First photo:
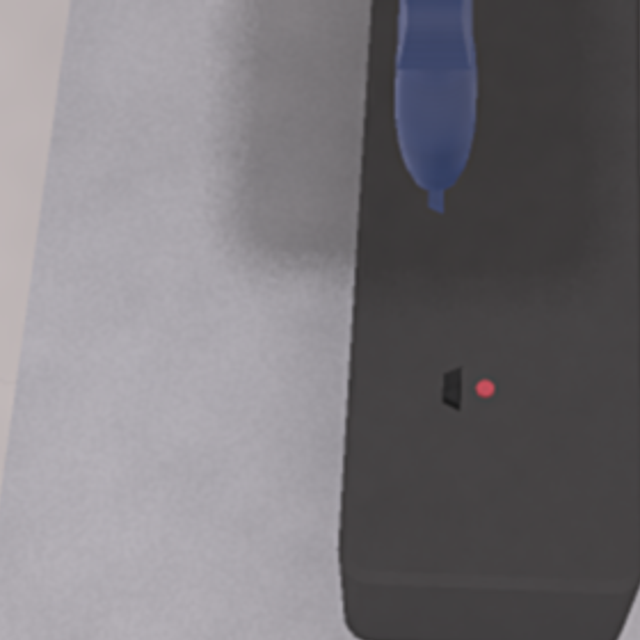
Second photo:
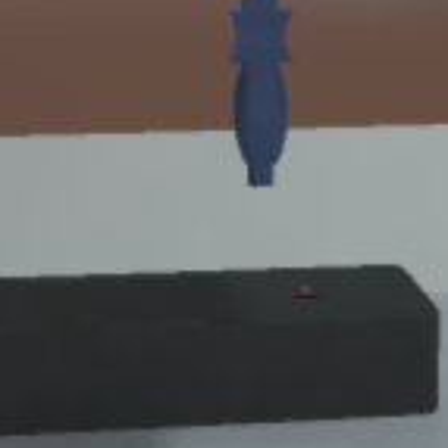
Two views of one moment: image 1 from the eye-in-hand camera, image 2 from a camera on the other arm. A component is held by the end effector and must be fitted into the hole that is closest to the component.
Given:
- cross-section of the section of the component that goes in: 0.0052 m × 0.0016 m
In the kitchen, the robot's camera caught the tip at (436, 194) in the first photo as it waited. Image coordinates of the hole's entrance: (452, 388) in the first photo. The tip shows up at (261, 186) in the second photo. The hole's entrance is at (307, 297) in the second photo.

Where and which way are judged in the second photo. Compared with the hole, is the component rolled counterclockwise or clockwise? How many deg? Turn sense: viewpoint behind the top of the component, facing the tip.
counterclockwise, 1°

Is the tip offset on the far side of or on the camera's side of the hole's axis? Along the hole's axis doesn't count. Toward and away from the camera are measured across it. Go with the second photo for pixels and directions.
camera's side

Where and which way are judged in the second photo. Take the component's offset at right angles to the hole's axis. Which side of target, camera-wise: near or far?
Near.

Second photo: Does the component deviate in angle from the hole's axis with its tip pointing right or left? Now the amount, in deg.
right, 1°

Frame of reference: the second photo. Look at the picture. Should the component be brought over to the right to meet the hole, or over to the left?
right

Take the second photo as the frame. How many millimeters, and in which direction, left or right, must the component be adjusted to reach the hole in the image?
9 mm, right

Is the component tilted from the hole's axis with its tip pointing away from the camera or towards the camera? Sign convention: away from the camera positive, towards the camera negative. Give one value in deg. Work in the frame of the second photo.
2

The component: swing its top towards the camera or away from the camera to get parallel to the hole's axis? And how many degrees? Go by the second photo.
away, 2°
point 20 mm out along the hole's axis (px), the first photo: (458, 292)
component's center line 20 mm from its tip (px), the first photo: (435, 55)
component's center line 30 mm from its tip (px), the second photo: (259, 34)
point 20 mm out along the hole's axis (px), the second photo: (308, 199)
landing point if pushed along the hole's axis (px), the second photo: (261, 302)
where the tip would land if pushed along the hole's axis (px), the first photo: (431, 316)
